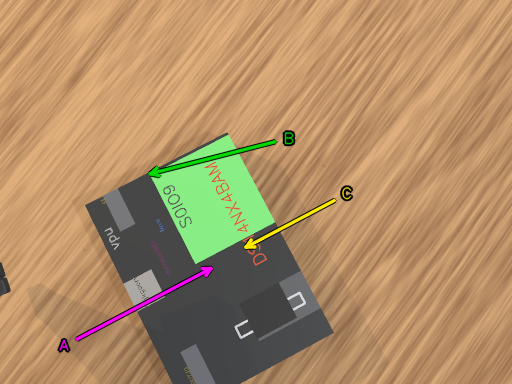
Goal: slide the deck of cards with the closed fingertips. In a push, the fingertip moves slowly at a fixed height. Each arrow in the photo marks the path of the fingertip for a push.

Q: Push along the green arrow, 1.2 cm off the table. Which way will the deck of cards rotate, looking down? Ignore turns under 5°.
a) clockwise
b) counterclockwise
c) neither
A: b
